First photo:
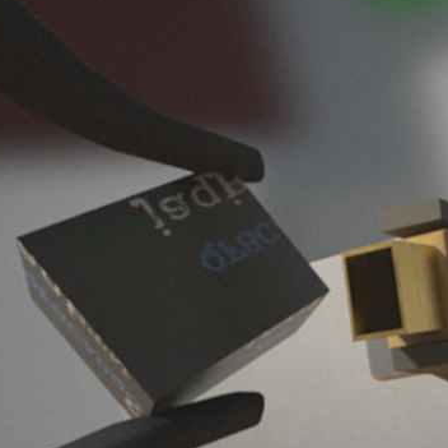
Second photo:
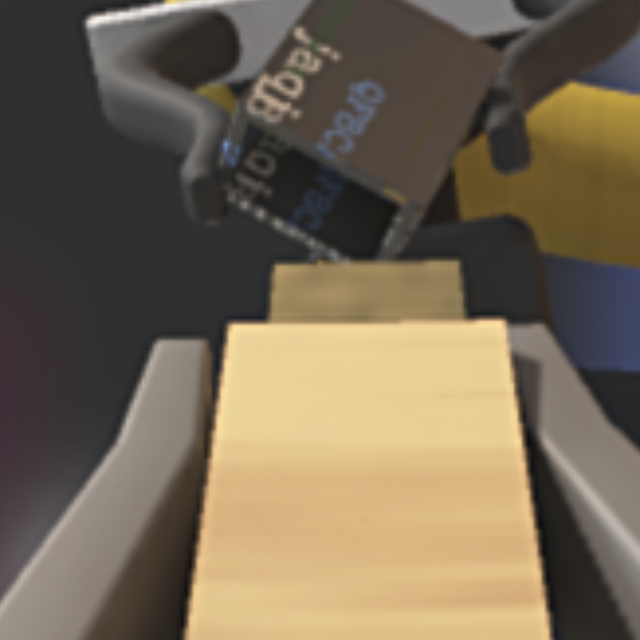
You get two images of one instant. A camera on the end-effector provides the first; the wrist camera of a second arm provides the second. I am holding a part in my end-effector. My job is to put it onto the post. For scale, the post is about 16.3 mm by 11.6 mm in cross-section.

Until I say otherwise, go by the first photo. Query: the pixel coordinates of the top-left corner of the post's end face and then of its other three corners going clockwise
[340, 252], [394, 239], [407, 333], [352, 342]

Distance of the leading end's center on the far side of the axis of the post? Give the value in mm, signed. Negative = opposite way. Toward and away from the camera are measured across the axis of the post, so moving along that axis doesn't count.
2.0

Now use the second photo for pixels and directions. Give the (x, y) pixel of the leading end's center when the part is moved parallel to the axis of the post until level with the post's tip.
[303, 311]

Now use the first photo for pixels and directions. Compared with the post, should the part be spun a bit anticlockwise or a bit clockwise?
clockwise

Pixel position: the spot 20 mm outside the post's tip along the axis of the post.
[288, 293]

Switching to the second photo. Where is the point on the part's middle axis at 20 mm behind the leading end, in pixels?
[391, 73]

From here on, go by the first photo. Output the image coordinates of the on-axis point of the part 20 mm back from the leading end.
[116, 330]

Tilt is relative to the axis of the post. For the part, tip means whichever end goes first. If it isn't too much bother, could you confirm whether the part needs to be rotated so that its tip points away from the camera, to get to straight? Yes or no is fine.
Yes

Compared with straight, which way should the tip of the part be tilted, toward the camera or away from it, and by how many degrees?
Away from the camera, 16°

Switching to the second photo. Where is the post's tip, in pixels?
[367, 318]

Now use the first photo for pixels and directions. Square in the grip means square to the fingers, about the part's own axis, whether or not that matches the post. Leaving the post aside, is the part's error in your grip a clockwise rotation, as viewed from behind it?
No

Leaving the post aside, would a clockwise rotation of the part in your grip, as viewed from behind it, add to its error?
No

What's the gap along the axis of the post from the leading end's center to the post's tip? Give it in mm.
22.3 mm

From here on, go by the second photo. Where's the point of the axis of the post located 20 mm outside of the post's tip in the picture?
[367, 215]

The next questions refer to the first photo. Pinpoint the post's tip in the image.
[373, 291]

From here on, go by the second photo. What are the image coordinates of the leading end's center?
[310, 198]

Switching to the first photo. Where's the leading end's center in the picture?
[265, 253]

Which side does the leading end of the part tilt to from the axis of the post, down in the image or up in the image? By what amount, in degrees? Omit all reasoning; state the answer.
up, 29°

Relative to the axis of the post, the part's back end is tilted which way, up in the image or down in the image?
down

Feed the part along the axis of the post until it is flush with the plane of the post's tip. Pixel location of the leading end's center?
[364, 260]

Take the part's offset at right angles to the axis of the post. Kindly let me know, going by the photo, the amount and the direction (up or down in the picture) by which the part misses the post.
Up, 5.5 mm

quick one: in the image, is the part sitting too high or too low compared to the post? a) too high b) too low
a

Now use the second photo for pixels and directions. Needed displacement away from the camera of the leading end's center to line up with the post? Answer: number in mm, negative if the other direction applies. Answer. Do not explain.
0.6

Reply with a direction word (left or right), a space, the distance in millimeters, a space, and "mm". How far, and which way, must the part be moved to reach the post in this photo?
right 5.8 mm

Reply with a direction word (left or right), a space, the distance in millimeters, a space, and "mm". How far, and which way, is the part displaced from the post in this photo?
left 5.8 mm
